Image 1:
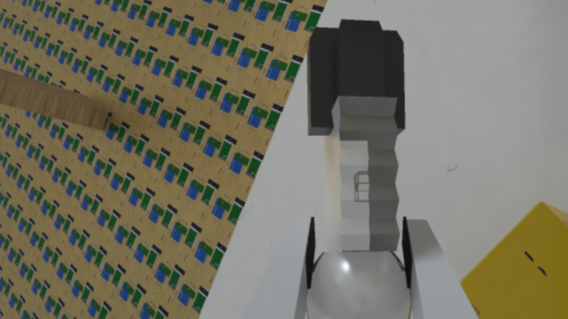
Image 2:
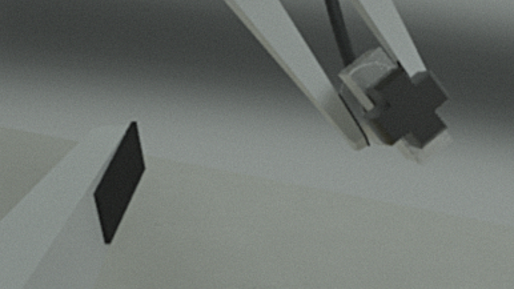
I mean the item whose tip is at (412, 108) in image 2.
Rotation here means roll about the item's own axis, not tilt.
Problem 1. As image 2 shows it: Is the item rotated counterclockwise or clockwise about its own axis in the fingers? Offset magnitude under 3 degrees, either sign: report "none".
counterclockwise
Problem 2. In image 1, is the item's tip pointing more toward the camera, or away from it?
away
